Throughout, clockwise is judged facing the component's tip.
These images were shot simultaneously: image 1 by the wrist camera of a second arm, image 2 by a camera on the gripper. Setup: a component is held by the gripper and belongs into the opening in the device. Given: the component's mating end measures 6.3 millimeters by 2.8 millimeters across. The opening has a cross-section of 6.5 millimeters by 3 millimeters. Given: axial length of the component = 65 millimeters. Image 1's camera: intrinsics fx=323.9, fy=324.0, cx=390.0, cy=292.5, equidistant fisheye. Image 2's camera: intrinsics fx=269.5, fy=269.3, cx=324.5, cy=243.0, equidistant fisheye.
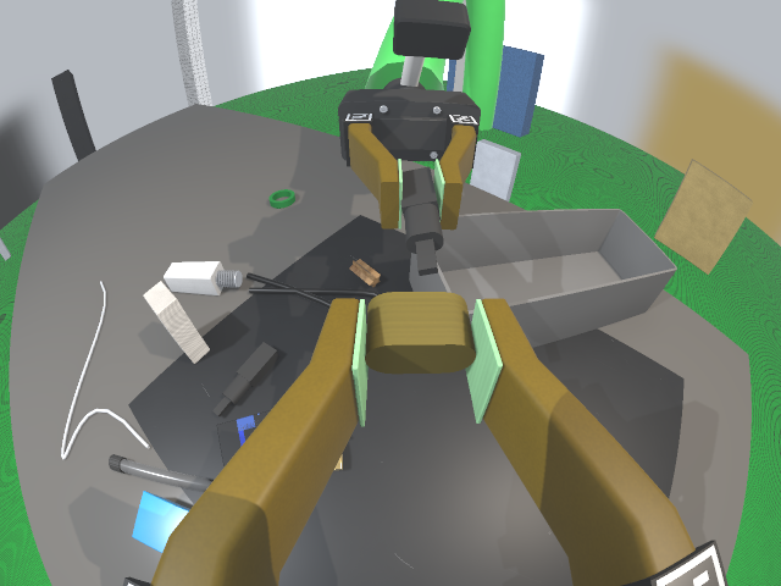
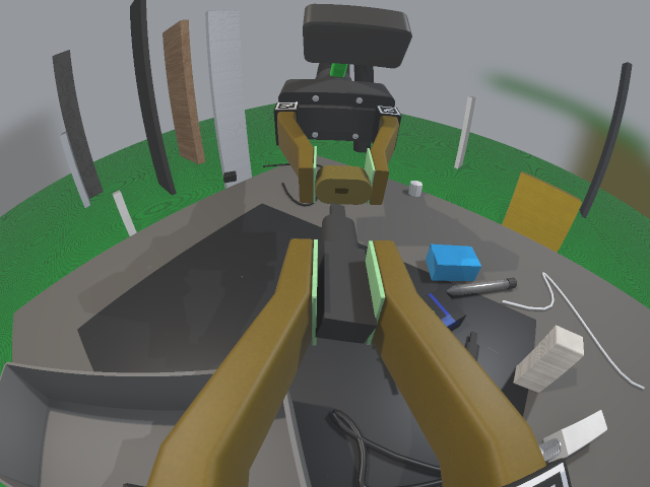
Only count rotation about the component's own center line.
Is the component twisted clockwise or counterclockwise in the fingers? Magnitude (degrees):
14° counterclockwise

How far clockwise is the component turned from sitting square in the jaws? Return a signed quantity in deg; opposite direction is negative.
-14
